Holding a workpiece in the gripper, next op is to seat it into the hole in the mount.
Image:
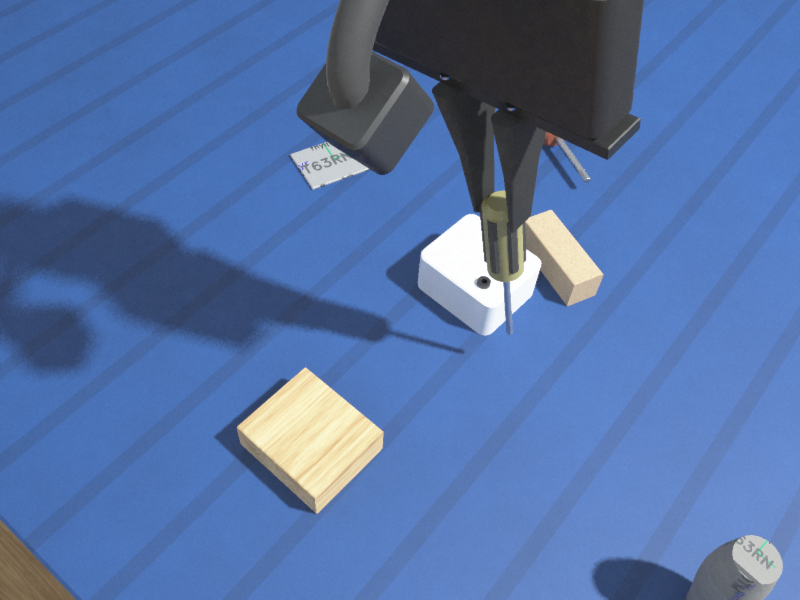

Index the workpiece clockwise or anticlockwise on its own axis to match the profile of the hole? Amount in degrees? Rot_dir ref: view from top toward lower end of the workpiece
Hard to tell from this view: somewhere between 30.0° clockwise and 17.0° anticlockwise. I'd look again from closer, or from another side.
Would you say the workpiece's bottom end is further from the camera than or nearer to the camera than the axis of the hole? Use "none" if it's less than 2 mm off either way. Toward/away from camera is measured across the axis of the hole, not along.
Nearer
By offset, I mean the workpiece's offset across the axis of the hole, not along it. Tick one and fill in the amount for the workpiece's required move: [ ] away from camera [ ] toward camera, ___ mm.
Away from camera, 34 mm
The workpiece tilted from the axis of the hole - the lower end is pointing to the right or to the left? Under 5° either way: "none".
Right
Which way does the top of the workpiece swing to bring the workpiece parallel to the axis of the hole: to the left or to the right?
Right
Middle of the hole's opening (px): (484, 280)
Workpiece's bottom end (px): (509, 332)
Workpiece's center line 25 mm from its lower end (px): (508, 307)
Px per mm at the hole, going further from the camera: 1.3
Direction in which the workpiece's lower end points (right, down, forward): [0.15, 0.59, 0.79]
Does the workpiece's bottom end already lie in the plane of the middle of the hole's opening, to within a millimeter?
Yes
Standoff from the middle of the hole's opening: 0 mm
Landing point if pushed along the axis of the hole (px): (509, 333)
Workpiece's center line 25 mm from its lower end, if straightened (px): (516, 307)
